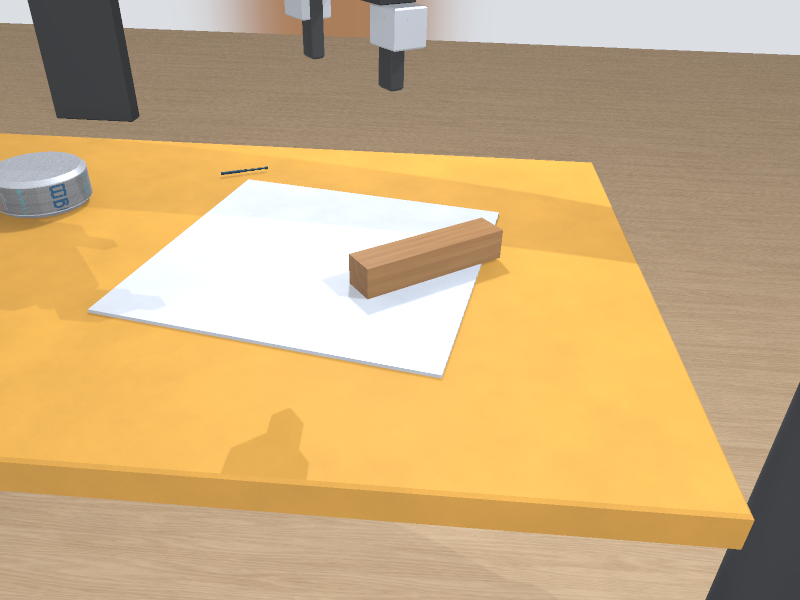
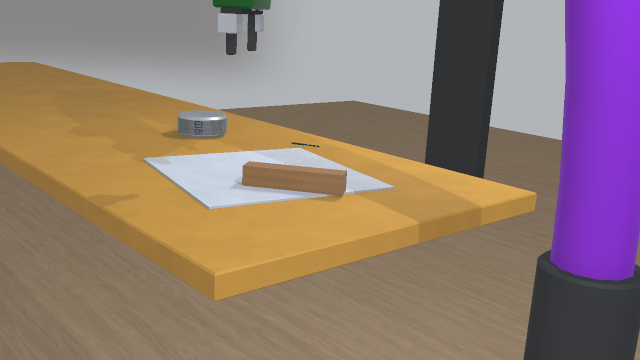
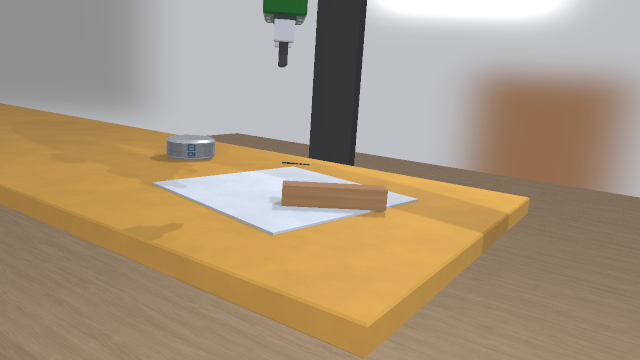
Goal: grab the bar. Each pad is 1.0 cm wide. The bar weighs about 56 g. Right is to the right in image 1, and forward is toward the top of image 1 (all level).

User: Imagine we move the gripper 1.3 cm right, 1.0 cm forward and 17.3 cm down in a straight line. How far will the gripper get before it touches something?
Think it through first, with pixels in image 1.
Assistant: Path of the gripper's tip: (349, 71) to (370, 297)
Height above the table: 16.6 cm to -0.7 cm
After 16.8 cm, a finger hits the table at (412, 320).
Answer: About 16.8 cm
